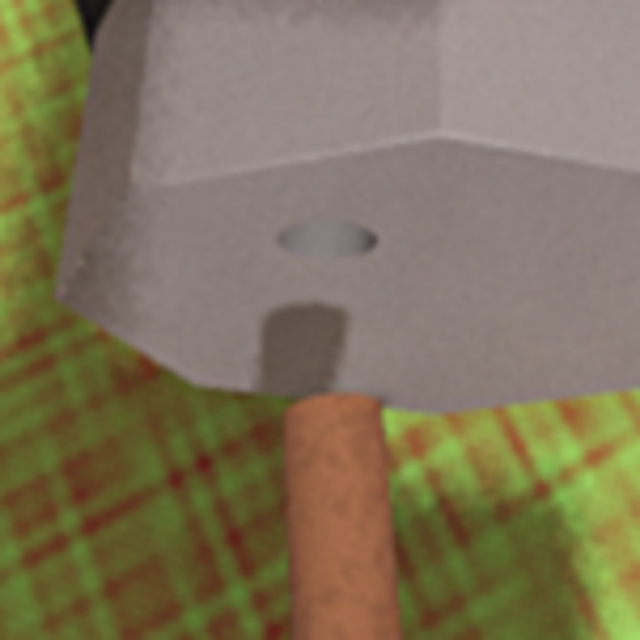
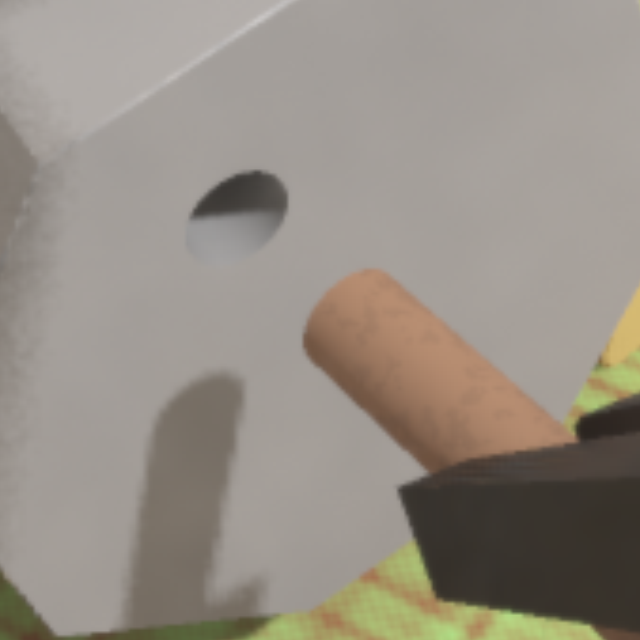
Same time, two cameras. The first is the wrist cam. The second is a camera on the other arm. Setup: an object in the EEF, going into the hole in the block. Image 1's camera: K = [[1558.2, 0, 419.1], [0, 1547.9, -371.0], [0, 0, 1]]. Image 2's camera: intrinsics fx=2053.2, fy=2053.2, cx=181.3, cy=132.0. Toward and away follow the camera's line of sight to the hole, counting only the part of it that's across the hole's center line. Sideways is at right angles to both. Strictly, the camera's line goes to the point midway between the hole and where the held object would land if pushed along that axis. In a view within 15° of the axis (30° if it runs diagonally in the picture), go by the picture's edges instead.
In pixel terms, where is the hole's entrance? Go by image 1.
(327, 240)

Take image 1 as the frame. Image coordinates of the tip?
(332, 412)

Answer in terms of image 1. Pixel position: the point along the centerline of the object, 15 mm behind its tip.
(343, 585)

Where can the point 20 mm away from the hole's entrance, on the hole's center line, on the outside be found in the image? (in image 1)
(319, 444)

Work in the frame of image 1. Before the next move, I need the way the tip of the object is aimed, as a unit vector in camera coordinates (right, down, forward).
[-0.10, -0.71, 0.70]

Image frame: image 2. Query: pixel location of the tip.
(350, 317)

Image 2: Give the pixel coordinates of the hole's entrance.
(237, 219)

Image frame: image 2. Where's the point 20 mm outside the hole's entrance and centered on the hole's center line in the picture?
(350, 356)

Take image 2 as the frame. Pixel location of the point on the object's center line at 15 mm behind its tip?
(464, 421)

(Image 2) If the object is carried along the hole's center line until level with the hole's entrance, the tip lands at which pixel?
(250, 199)

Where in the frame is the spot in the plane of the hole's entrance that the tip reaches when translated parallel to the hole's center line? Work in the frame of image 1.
(338, 233)

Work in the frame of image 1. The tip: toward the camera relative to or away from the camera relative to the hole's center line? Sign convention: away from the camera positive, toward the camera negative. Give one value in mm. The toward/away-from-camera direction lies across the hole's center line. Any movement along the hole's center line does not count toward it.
-2.0

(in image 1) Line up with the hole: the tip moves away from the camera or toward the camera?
Away

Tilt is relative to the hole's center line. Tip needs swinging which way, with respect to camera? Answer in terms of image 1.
Toward the camera.

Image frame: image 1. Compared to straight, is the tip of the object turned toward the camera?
No

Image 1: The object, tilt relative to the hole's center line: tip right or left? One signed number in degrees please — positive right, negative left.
-6

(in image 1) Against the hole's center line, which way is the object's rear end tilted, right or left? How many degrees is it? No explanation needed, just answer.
Right, 6 deg
